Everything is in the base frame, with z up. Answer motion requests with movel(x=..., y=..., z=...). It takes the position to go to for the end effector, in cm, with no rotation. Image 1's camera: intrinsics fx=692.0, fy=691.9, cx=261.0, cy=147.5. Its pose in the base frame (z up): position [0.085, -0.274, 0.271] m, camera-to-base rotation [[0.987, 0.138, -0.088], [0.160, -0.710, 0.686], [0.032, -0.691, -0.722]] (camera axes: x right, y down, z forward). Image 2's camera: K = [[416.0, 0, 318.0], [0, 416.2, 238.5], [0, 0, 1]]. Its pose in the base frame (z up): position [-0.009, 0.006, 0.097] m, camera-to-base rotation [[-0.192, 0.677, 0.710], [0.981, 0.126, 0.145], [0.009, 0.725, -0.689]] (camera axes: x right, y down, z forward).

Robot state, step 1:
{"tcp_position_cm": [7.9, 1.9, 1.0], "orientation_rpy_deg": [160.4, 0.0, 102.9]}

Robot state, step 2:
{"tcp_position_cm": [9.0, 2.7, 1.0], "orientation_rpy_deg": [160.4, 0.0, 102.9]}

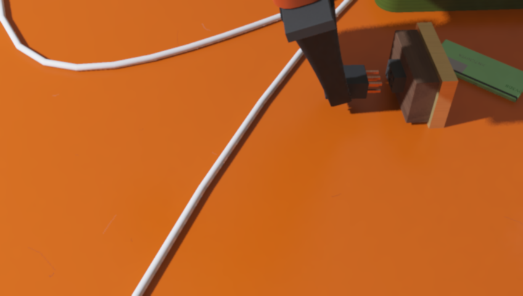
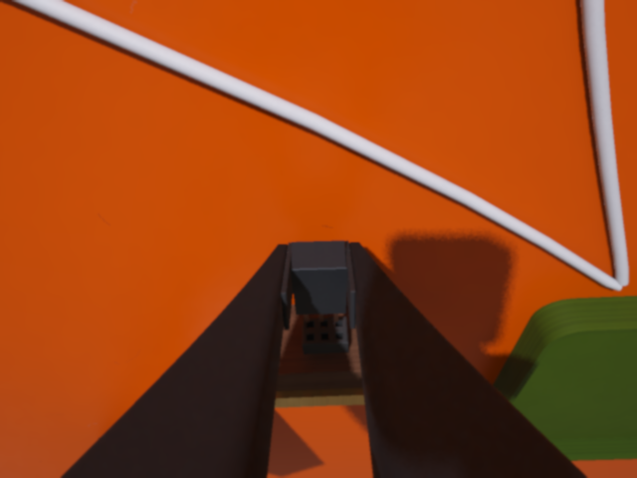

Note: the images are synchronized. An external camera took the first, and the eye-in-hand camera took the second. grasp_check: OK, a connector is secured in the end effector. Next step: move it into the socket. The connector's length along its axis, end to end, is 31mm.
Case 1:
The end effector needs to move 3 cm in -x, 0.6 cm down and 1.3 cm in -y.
movel(x=6.0, y=1.4, z=0.4)
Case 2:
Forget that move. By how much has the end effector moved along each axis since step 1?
[1.1, 0.8, 0.0]
